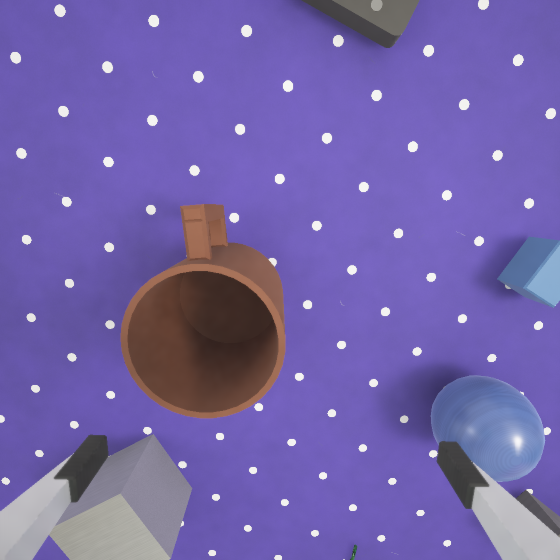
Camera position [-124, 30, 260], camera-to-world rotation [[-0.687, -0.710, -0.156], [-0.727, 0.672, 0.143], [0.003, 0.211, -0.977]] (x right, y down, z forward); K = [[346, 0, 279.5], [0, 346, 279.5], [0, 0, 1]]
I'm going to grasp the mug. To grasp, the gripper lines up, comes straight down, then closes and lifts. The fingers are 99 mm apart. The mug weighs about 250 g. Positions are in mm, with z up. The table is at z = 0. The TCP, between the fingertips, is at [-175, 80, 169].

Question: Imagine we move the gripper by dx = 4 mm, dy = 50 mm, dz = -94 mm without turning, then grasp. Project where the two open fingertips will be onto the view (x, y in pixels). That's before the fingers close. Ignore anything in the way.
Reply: [125, 383] and [294, 386]

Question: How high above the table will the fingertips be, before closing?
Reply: 75 mm

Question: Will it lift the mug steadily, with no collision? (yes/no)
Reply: no

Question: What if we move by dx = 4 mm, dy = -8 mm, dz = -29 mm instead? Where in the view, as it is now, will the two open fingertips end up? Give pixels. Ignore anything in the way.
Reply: [151, 373] and [412, 378]

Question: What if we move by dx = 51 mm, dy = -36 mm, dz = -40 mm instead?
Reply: [120, 229] and [382, 235]
